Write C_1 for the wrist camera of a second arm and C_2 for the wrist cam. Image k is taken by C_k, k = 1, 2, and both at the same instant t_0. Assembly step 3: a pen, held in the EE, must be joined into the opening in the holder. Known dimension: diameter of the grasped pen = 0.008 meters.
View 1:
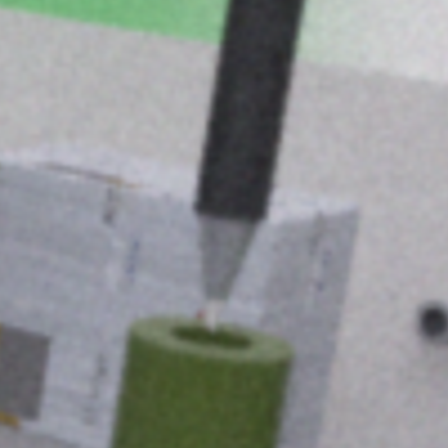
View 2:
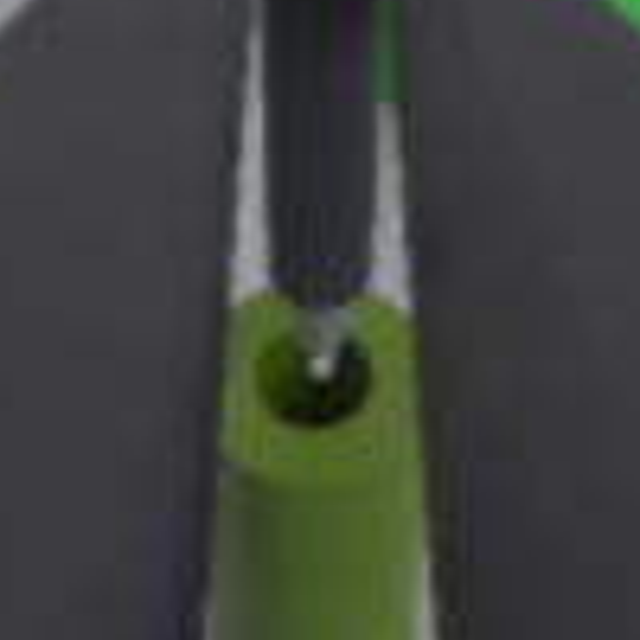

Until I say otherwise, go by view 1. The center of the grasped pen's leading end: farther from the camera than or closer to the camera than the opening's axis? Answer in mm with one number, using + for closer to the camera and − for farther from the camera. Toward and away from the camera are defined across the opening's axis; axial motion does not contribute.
0.6
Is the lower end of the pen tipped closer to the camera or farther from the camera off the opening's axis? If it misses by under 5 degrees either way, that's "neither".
neither
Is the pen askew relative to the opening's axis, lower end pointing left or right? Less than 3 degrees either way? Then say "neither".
neither
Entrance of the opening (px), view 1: (211, 337)
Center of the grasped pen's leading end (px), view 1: (210, 327)
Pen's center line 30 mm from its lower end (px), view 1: (257, 53)
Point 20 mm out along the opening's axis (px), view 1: (242, 158)
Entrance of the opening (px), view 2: (314, 376)
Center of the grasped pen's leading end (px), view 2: (320, 371)
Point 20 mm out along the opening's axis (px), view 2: (313, 203)
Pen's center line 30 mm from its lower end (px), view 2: (320, 97)
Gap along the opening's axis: 1.2 mm
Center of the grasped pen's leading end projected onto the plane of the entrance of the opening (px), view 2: (320, 381)
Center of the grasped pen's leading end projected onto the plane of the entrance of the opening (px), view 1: (208, 338)
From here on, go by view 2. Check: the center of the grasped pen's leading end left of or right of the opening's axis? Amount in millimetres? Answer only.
Right, 0.4 mm
